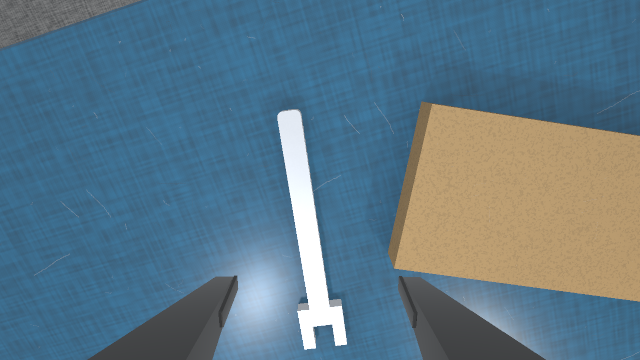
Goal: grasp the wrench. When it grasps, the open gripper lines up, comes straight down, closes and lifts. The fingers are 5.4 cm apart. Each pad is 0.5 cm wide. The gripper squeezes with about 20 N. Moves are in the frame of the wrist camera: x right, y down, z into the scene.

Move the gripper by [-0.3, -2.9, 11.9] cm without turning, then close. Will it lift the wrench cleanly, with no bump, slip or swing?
Yes
